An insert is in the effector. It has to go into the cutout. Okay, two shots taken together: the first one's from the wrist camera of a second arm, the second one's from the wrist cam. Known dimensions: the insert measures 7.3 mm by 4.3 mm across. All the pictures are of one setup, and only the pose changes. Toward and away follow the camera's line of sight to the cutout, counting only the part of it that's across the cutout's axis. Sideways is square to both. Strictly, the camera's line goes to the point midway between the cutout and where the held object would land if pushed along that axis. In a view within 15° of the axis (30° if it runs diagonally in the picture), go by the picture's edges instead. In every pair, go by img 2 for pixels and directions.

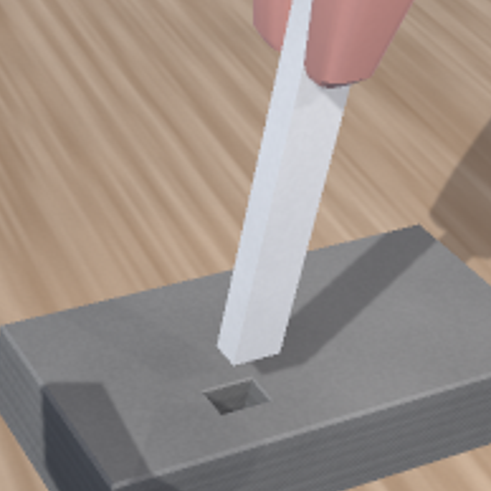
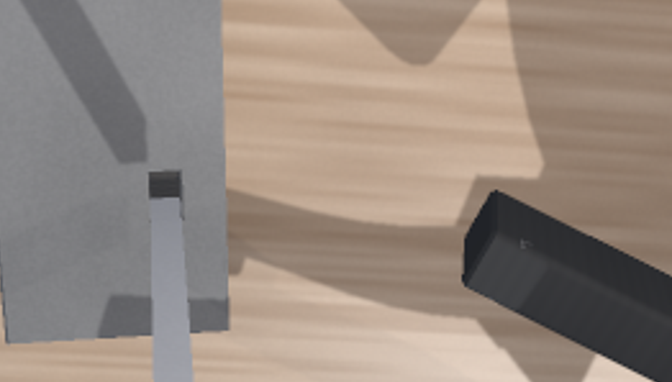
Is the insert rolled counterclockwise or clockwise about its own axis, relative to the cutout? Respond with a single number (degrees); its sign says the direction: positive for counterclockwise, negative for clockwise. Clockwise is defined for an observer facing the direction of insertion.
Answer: 0

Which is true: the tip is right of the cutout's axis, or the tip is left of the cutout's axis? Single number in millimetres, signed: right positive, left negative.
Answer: 0.0

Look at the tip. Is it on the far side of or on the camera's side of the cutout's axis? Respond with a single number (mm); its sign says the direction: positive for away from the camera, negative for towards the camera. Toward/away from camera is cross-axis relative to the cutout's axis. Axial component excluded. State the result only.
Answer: 0.0

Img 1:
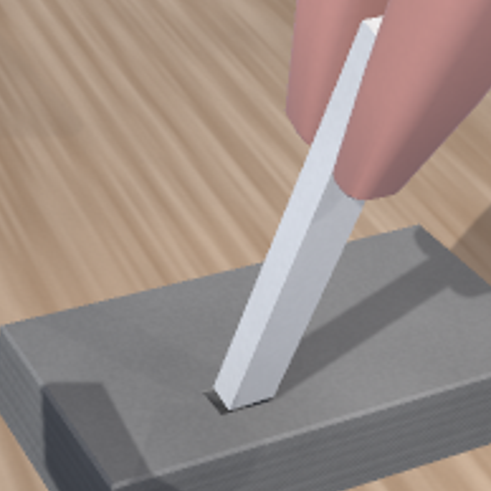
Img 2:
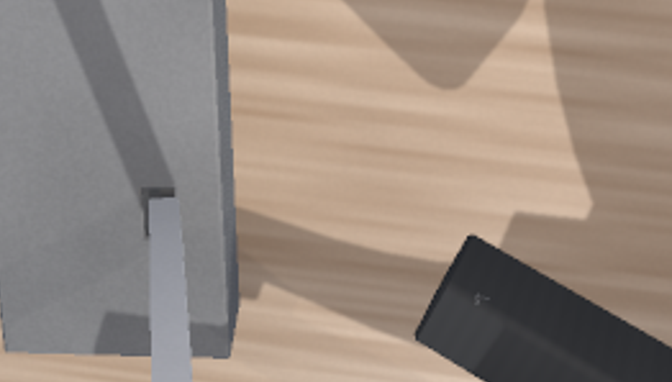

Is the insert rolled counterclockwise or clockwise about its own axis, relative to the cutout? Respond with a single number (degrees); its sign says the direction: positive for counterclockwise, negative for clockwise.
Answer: 1

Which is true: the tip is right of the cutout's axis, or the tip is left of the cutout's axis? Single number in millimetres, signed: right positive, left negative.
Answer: 1.3

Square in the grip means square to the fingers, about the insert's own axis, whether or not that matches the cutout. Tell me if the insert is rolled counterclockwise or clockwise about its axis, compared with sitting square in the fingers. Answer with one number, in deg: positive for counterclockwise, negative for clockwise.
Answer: 3

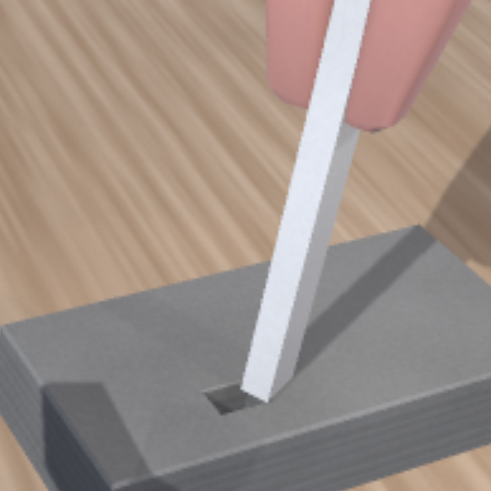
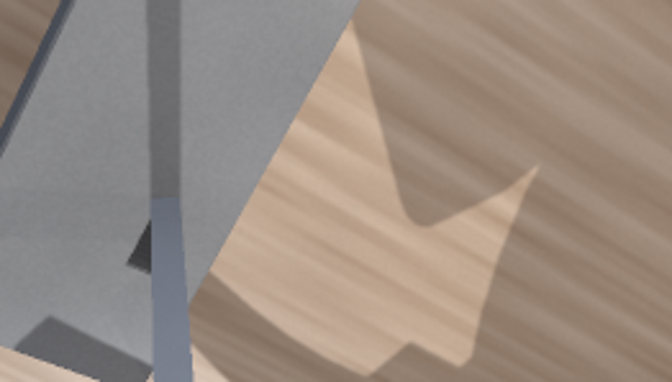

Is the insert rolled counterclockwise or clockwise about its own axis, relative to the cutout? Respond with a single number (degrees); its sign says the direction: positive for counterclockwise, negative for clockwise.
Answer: 28

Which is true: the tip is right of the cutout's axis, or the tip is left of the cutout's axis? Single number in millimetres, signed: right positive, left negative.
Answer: 2.1

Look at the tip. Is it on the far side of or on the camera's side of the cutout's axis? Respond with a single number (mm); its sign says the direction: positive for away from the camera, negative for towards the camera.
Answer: -4.6

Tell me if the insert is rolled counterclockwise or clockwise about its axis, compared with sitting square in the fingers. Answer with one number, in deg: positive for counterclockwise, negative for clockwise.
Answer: 0

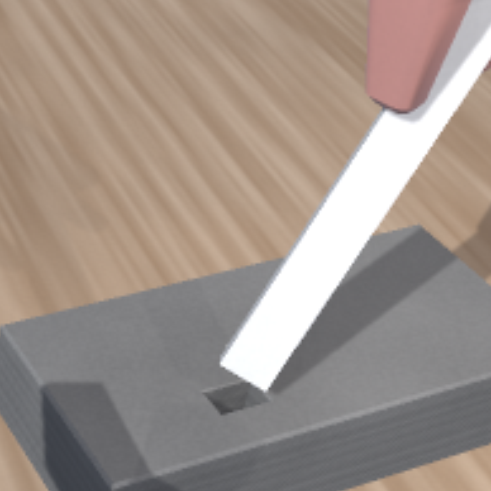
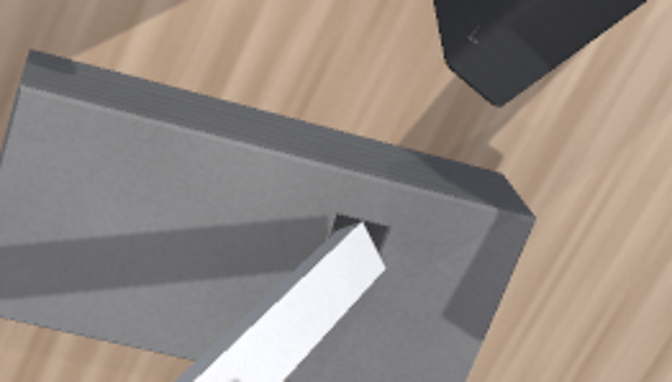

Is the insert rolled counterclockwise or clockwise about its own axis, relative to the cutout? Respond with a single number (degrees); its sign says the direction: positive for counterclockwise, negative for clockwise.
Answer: -42

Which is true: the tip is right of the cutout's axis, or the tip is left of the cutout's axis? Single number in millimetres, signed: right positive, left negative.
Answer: -0.2

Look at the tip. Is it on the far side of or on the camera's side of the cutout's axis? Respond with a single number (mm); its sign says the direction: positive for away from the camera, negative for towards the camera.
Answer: 0.0

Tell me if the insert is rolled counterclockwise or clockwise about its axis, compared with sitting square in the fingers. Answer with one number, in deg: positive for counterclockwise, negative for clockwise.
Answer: 29

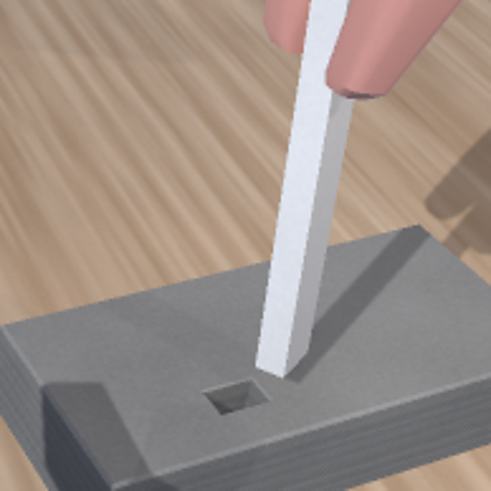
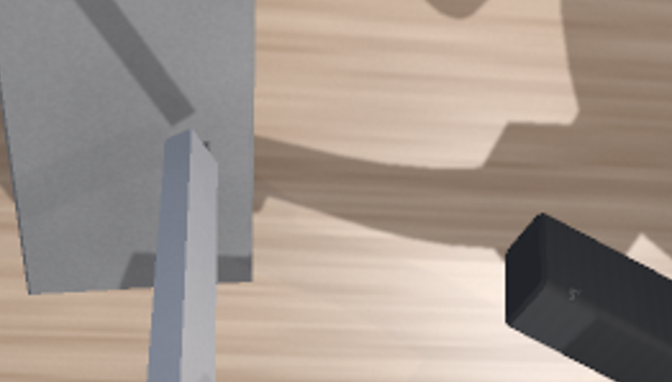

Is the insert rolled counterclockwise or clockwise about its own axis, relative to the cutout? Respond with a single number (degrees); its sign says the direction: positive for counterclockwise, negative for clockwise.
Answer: 29

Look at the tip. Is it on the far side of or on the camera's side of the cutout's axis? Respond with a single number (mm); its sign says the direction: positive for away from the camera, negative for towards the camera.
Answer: -6.2

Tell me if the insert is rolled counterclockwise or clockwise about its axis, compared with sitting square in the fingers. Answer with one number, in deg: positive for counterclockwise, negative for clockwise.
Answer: 29

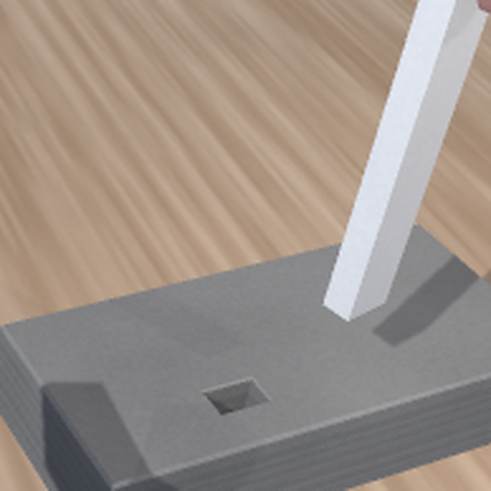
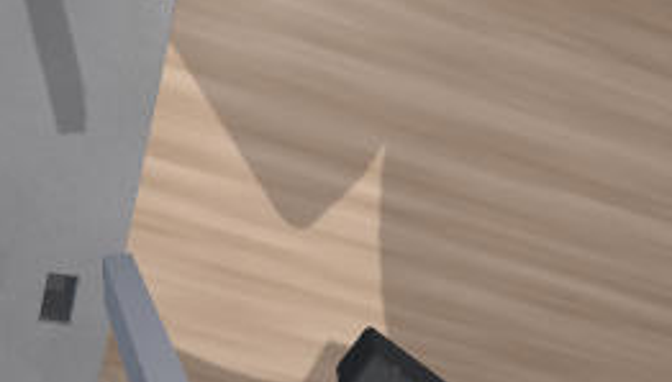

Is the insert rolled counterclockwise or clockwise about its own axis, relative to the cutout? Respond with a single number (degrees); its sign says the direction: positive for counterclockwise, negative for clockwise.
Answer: 13

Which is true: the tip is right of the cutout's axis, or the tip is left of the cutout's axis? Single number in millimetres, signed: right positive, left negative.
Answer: 9.5

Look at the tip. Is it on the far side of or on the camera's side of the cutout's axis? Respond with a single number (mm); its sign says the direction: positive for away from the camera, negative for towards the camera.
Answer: -7.4
